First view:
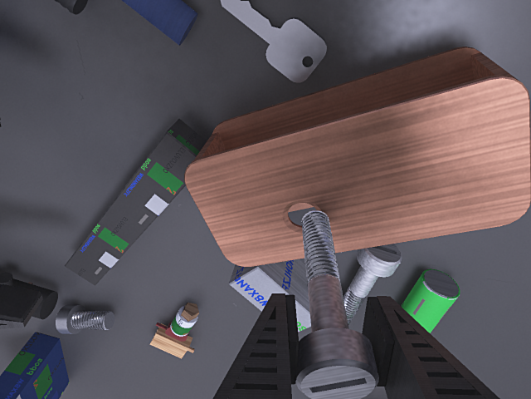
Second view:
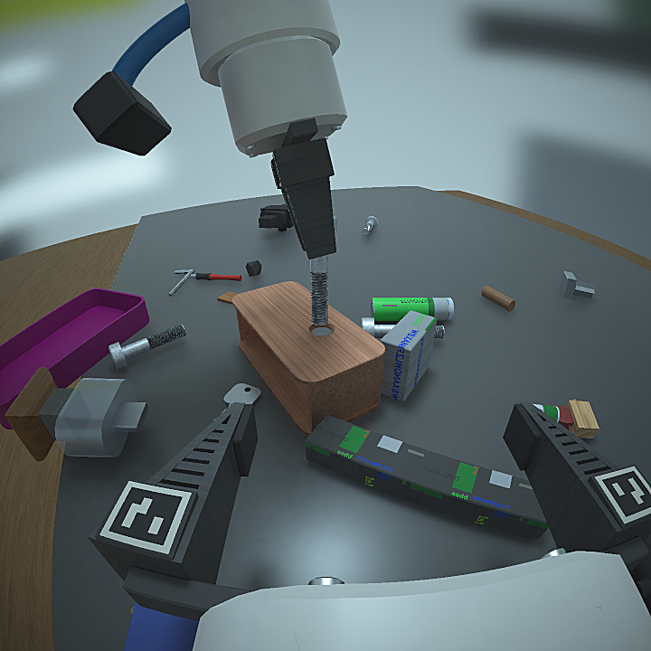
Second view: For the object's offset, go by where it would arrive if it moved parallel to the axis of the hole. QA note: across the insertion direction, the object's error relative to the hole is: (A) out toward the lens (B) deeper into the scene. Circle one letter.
B
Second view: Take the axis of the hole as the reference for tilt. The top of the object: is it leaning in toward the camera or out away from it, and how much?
Out away from the camera, 9 degrees
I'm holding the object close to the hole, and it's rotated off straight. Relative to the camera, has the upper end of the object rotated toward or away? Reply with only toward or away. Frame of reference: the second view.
away
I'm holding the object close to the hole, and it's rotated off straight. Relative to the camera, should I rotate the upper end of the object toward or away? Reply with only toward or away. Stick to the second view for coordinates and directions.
toward
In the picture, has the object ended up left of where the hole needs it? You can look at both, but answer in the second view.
Yes
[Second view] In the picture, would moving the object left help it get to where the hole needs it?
No
